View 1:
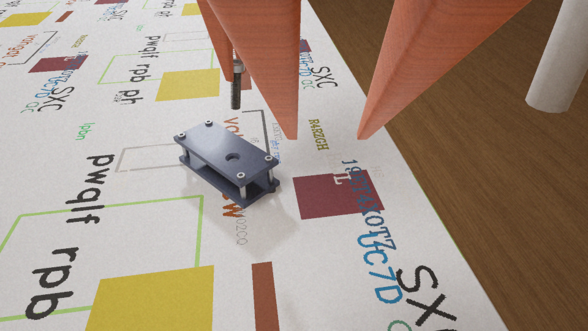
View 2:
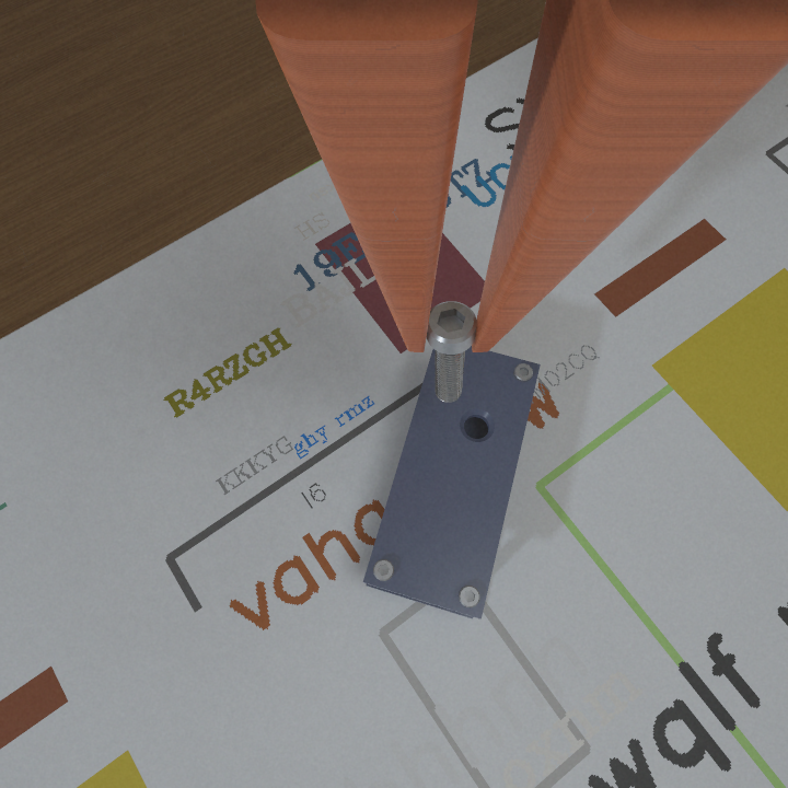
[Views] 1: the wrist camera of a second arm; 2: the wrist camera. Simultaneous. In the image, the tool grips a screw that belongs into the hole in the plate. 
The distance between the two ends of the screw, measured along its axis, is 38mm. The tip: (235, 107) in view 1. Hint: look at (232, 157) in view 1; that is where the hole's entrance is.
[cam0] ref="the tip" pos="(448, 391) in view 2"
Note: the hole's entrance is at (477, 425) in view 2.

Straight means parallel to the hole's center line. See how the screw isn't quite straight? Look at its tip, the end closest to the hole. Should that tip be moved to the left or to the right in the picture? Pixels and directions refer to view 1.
Right
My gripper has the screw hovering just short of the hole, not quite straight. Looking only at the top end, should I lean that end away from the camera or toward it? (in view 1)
Away from the camera.
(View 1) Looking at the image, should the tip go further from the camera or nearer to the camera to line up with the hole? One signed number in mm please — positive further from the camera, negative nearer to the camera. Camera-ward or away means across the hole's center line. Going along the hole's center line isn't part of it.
-11
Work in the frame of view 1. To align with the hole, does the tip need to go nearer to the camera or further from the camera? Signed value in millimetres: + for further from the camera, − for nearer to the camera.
-11
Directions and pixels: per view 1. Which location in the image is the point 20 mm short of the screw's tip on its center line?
(235, 84)
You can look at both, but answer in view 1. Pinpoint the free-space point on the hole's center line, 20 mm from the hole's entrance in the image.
(229, 137)
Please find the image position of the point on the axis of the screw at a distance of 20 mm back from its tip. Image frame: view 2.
(449, 357)
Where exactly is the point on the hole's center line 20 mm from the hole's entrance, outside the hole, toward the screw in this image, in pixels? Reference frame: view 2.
(485, 407)
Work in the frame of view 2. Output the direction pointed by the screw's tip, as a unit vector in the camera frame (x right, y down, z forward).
[0.06, 0.45, 0.89]
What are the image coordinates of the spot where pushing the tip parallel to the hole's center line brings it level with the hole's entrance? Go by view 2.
(439, 429)
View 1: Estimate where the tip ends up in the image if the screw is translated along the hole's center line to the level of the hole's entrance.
(240, 148)
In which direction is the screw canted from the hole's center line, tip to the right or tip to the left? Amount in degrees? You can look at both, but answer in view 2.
6 degrees right
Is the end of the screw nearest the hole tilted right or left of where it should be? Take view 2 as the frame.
right
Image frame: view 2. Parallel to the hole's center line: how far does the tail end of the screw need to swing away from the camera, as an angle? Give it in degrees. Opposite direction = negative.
-5
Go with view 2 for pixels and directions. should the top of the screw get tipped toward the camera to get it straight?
yes
